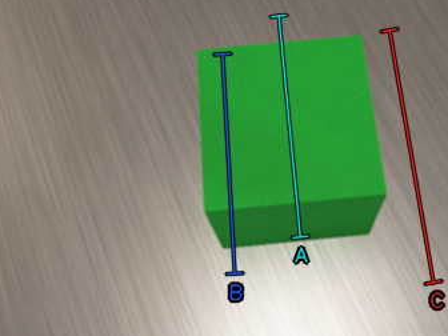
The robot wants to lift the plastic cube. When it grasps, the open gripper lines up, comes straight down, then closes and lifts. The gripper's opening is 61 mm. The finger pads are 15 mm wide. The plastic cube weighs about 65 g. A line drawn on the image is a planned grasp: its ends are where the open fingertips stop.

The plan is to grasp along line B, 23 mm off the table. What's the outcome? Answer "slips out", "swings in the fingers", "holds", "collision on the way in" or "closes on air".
holds
